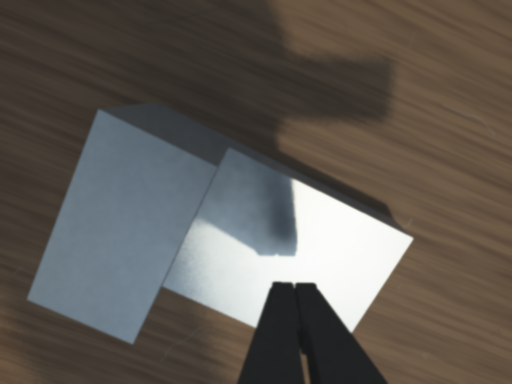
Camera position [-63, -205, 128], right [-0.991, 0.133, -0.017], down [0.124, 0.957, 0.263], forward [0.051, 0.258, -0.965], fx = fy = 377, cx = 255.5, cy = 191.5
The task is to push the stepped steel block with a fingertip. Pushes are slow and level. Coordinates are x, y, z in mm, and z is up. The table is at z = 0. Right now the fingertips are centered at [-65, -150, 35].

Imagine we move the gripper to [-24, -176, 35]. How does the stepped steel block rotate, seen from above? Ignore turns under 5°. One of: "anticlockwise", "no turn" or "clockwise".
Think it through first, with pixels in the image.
The push goes from [293, 292] to [131, 224].
In the image, it goes mostly left.
The center of mass is at [214, 229]. Projected to the push's height, it's at [206, 254].
The push's line passes through the center of mass.
Pushing left, through the center of mass, slides it with almost no turn.
Answer: no turn

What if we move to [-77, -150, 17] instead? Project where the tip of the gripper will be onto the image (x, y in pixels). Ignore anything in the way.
[328, 258]
